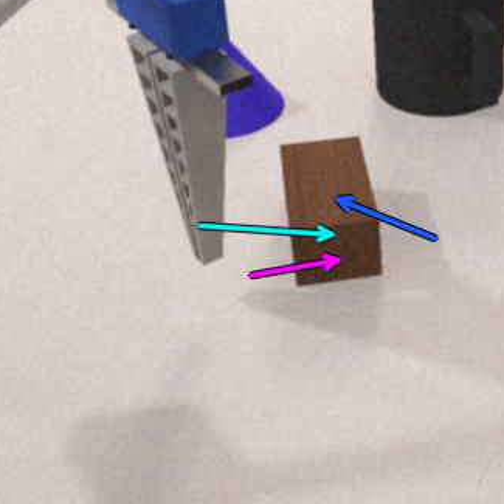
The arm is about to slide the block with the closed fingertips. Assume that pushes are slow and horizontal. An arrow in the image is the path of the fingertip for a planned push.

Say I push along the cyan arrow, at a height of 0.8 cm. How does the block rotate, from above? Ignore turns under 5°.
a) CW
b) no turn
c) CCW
c
